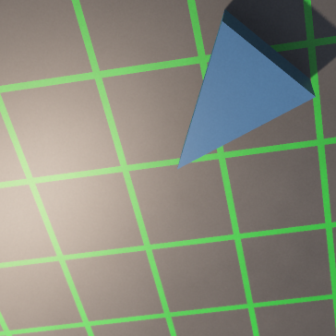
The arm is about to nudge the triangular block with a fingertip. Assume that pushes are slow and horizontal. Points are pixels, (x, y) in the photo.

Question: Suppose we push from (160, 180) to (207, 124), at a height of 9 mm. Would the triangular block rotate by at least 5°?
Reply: No.
